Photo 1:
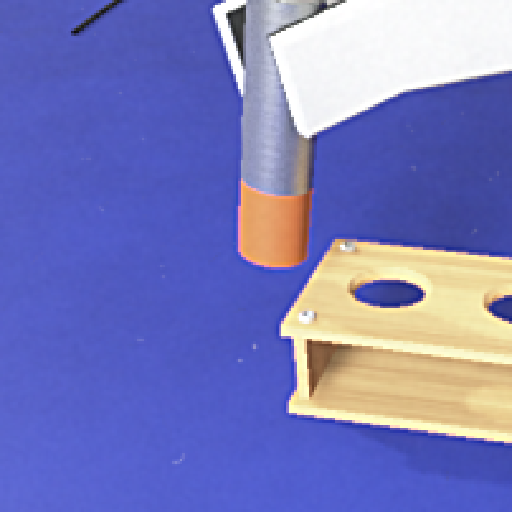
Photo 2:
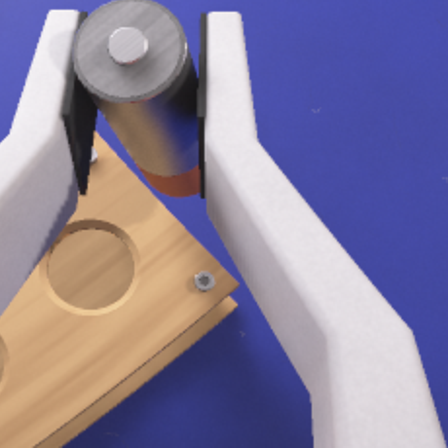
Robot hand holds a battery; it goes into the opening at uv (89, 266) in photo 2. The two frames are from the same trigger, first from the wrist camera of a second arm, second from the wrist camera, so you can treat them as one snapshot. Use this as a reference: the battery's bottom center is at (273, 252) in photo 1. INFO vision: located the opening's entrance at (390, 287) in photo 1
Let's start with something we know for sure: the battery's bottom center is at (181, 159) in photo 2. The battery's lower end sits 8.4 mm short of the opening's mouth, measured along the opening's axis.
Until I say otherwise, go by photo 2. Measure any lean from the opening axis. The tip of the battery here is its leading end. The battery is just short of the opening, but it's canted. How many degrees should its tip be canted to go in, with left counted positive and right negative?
+7°

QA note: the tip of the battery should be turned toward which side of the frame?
Left

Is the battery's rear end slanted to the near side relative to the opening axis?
Yes

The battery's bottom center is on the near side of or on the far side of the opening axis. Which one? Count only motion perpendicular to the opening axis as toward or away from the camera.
Far side

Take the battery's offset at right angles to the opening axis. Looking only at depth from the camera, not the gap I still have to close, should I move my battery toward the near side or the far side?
Toward the near side.

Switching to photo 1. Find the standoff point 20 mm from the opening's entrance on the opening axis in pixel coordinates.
(389, 217)

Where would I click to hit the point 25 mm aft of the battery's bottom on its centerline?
(278, 161)

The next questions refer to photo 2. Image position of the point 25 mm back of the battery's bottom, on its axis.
(165, 126)

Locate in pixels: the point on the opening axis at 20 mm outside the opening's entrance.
(75, 242)

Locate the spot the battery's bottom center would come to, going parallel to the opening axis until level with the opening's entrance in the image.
(182, 172)

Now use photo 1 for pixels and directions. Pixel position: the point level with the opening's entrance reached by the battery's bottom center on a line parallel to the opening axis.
(276, 280)
